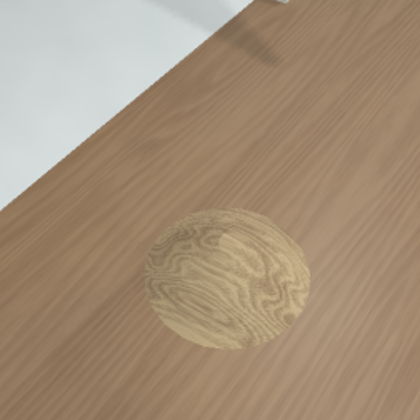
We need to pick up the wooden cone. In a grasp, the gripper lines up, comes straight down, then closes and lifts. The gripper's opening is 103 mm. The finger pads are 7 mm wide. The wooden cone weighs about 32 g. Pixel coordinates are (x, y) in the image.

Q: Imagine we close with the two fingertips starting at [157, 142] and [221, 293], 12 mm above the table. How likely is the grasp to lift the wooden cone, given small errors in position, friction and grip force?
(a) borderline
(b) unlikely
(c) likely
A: b
